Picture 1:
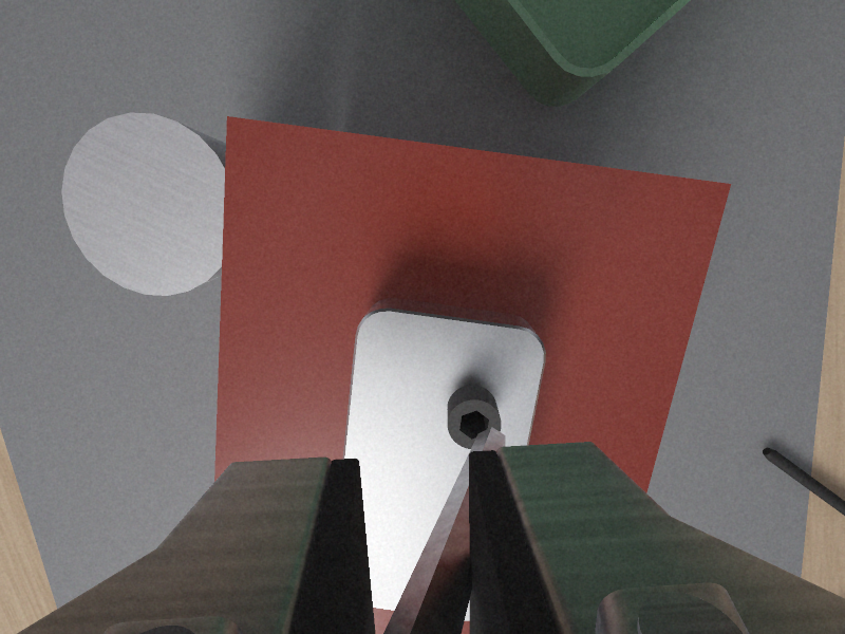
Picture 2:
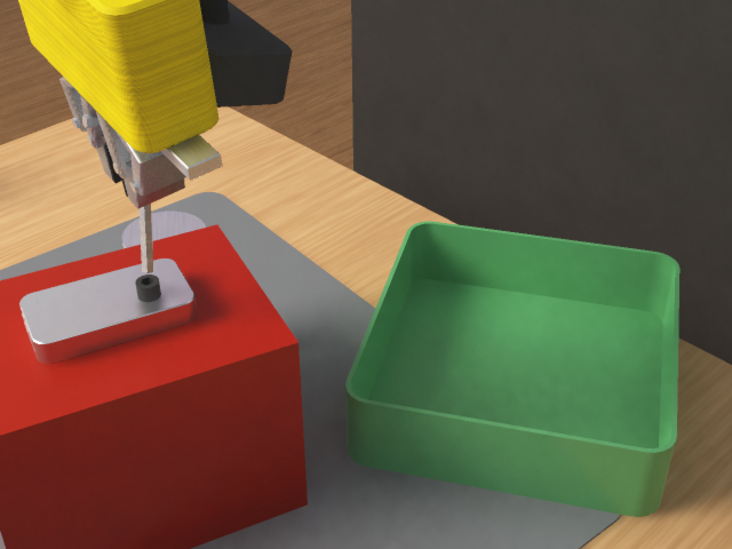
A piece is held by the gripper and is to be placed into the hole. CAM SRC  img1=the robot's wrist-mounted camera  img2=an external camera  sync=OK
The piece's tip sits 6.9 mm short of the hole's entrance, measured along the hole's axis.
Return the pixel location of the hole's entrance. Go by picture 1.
(474, 425)
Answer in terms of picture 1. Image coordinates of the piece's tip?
(492, 441)
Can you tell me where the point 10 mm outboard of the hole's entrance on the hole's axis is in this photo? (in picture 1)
(477, 451)
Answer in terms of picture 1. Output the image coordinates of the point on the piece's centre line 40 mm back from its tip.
(447, 568)
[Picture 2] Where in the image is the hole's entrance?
(147, 281)
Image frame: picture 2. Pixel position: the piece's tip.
(148, 271)
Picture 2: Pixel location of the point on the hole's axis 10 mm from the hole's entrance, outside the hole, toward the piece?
(144, 262)
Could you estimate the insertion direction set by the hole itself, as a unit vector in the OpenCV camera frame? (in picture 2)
[0.00, 0.81, 0.59]
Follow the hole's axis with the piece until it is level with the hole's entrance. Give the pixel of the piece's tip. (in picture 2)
(150, 284)
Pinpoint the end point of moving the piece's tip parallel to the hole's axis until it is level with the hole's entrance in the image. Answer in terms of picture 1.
(488, 424)
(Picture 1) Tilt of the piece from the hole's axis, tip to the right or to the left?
Right
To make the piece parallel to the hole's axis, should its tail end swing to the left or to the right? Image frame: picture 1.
Right
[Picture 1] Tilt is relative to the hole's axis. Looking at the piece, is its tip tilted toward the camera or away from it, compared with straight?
away
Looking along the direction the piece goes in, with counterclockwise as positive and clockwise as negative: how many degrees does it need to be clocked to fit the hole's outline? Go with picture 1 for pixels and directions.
-10°
